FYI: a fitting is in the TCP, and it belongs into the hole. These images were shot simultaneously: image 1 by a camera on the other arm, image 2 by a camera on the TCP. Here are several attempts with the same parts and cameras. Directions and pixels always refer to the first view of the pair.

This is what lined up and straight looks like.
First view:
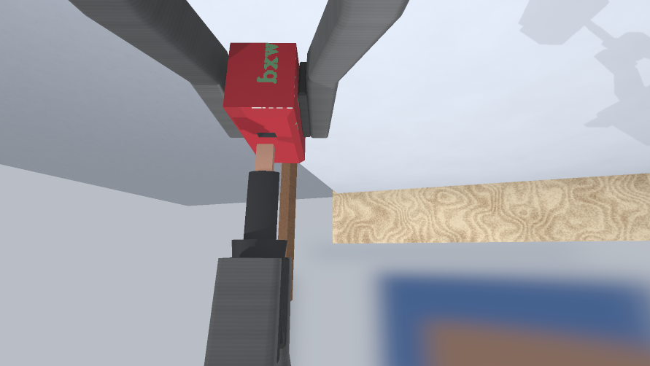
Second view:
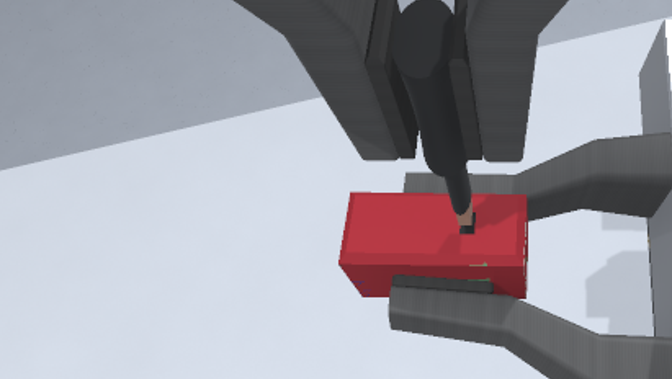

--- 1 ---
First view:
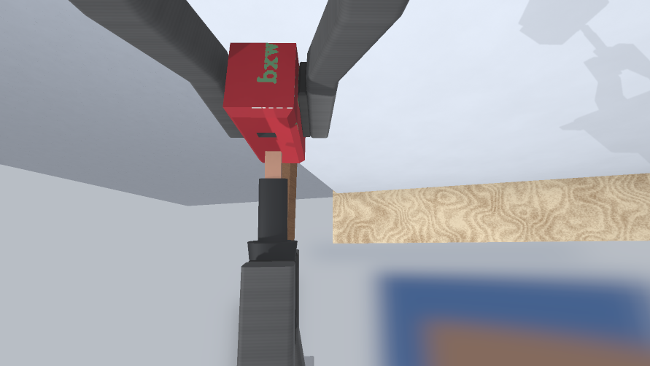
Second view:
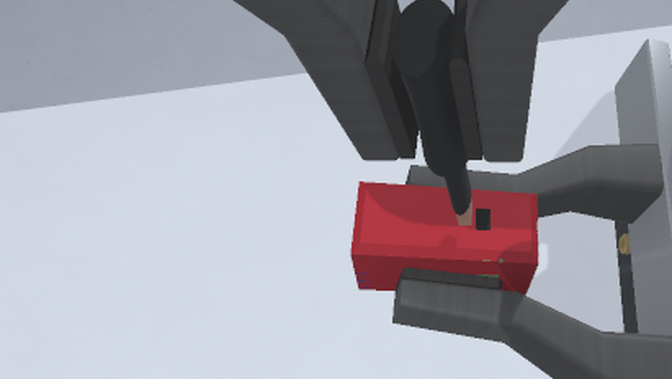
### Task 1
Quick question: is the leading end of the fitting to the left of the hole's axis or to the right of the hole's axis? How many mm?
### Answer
2 mm right
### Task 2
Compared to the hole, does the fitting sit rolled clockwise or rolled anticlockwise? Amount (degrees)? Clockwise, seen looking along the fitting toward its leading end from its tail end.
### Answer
2.3 deg clockwise
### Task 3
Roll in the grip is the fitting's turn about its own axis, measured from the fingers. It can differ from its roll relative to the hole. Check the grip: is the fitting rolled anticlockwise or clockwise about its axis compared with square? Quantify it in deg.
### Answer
0.0 deg
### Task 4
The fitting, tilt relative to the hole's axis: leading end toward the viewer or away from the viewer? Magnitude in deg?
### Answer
9.8 deg toward

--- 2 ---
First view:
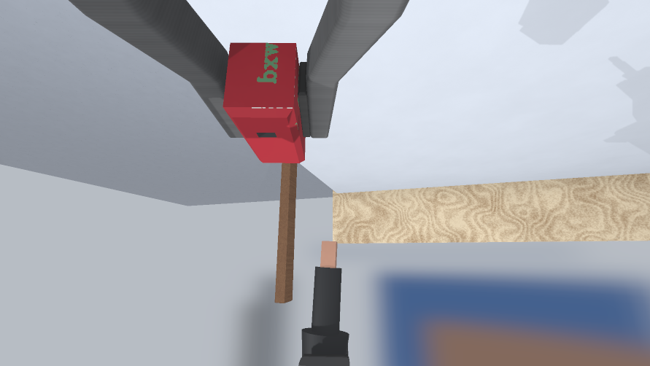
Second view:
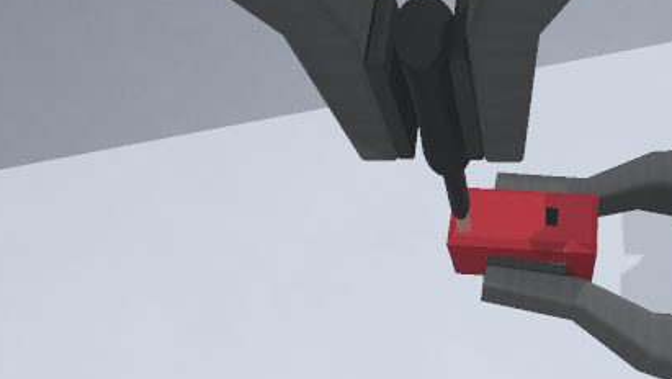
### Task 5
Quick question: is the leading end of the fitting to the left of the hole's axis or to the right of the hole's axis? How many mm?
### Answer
15 mm right
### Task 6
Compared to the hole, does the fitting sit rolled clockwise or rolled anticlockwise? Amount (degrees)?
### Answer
11.7 deg anticlockwise
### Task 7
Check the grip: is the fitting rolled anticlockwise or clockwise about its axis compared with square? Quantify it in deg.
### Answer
8.7 deg anticlockwise
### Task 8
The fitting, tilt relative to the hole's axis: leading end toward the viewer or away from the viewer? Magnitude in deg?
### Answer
0.0 deg

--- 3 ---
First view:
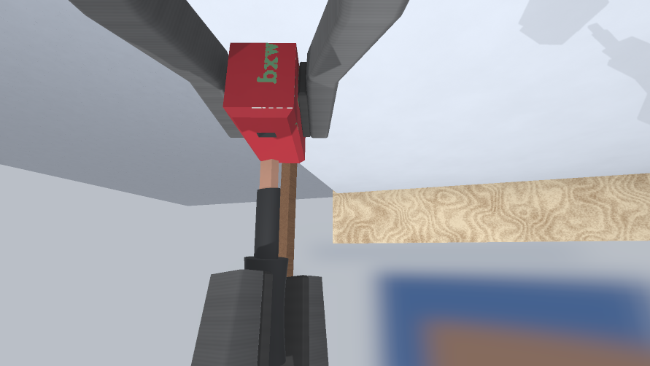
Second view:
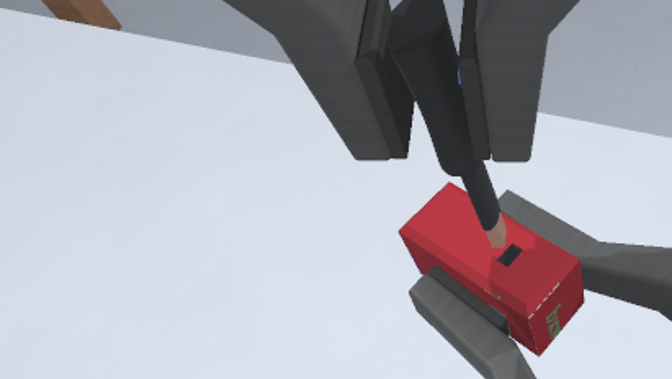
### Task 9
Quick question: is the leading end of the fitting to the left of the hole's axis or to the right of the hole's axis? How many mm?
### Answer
1 mm right
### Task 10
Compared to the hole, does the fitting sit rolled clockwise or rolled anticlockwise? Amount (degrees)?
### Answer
37.2 deg anticlockwise
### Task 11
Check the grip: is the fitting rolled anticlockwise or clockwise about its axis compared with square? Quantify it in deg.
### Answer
1.0 deg clockwise
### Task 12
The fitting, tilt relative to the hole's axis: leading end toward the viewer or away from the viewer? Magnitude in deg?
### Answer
4.8 deg toward
